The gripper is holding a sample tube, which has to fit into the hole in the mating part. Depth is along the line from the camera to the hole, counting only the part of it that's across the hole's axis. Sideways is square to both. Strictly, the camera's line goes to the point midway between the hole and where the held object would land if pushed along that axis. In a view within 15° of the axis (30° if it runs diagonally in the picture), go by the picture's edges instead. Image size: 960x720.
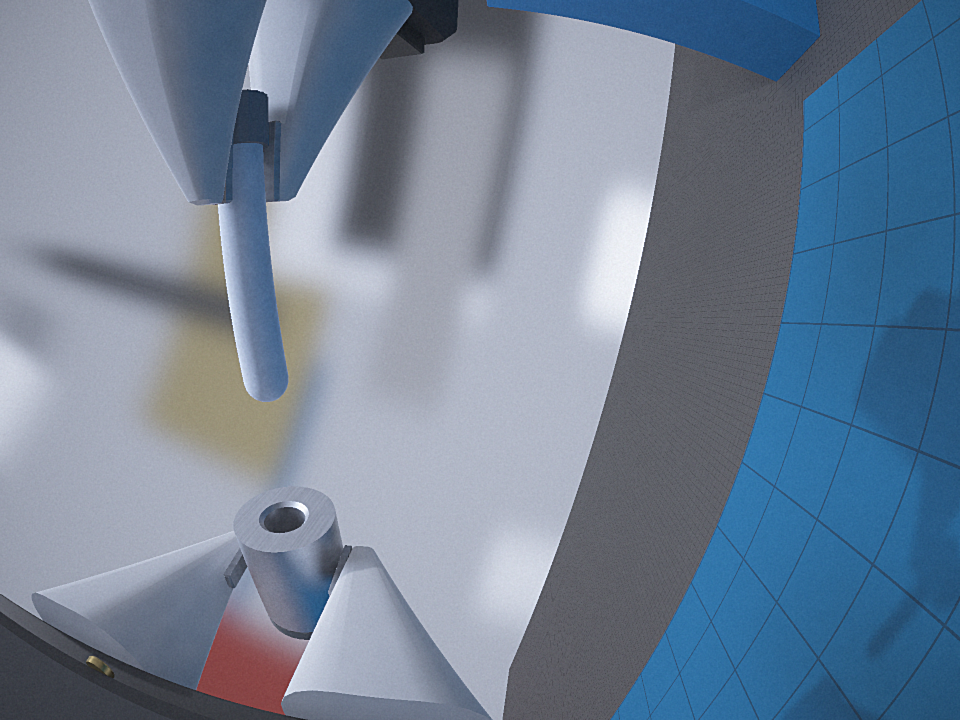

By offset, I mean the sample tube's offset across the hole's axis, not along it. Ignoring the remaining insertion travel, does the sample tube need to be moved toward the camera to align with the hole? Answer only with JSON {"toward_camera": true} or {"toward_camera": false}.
{"toward_camera": true}
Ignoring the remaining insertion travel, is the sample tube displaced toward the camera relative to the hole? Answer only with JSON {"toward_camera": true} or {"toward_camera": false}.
{"toward_camera": false}
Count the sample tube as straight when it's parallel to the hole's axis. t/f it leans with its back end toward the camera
false
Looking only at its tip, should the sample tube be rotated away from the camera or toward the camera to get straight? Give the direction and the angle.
Away from the camera, 3°
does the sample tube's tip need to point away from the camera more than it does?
yes
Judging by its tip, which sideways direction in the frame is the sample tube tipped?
Right
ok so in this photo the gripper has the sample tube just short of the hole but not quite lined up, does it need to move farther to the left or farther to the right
farther to the left
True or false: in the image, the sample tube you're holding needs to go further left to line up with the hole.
True
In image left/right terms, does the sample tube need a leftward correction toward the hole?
Yes
